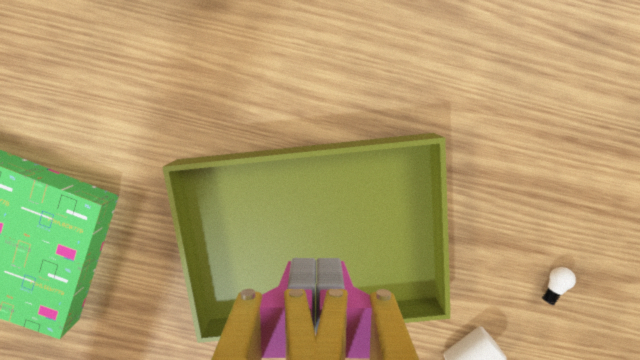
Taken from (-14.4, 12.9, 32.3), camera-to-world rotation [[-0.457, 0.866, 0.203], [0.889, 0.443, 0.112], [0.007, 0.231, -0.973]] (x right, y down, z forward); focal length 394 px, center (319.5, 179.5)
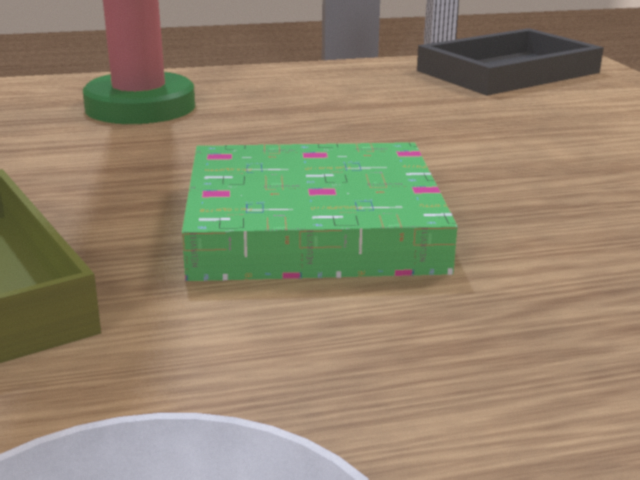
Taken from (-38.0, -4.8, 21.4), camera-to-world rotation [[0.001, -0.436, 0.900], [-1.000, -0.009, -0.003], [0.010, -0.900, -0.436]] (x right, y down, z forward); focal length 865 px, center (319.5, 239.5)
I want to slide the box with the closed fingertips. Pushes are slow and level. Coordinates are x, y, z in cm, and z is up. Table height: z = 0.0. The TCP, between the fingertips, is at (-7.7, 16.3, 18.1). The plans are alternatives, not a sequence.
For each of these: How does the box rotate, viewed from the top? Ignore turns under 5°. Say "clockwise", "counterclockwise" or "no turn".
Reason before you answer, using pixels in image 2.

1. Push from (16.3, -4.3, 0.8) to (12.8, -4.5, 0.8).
Center of mass: (312, 204)
Path: (310, 163) to (313, 182)
Looking along the push, its line passes 0.3 cm left of the center of mass.
That leaves almost no lever to turn it.
Answer: no turn

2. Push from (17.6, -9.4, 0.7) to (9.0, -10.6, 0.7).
Center of mass: (312, 204)
Path: (385, 158) to (415, 209)
Looking along the push, its line passes 6.1 cm left of the center of mass.
Pushing on the left turns it clockwise.
Answer: clockwise

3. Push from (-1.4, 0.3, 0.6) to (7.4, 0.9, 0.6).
Center of mass: (312, 204)
Path: (212, 297) to (219, 221)
Looking along the push, its line passes 5.5 cm left of the center of mass.
Pushing on the left turns it clockwise.
Answer: clockwise
